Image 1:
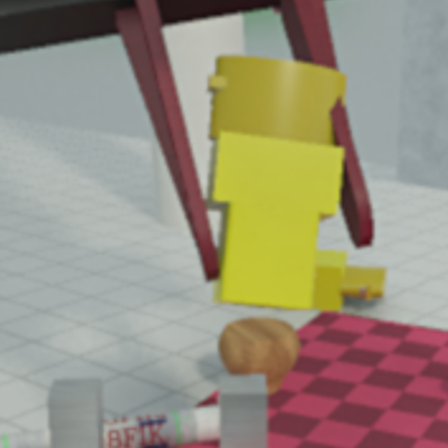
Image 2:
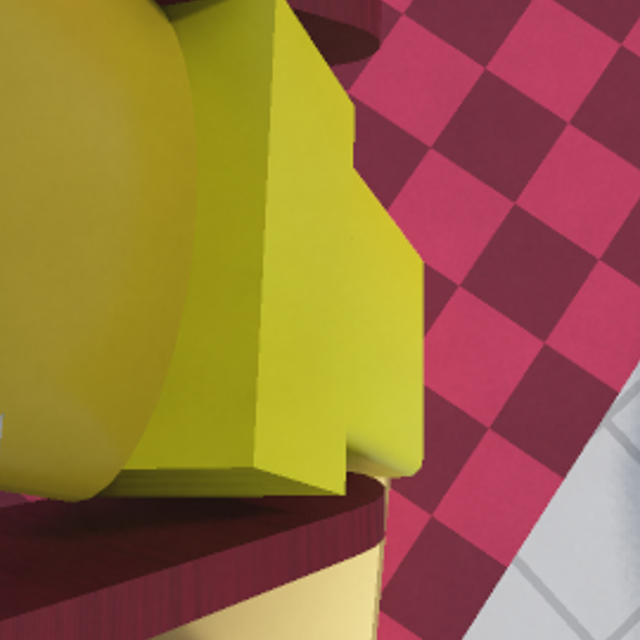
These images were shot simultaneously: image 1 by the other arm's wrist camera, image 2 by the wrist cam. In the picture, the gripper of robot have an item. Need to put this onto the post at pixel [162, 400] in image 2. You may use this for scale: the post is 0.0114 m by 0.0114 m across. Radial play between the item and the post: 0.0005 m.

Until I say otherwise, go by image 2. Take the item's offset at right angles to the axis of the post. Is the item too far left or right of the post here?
right
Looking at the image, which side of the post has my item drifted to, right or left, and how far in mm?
Right, 18 mm
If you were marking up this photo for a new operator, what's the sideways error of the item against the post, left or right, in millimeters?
Right, 18 mm
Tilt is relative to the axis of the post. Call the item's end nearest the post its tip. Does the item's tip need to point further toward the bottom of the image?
No
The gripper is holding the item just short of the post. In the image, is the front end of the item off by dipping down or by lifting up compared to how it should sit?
down
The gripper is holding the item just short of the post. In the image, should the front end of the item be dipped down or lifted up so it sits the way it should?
up
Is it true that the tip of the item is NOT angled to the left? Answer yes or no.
yes
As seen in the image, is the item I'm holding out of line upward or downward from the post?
upward
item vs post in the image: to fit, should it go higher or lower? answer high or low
low
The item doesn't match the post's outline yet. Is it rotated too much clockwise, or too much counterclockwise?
It's rotated too much counterclockwise.
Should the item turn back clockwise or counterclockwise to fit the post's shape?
clockwise
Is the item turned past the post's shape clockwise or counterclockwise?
counterclockwise
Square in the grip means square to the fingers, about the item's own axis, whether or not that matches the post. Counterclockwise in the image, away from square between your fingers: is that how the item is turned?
Yes
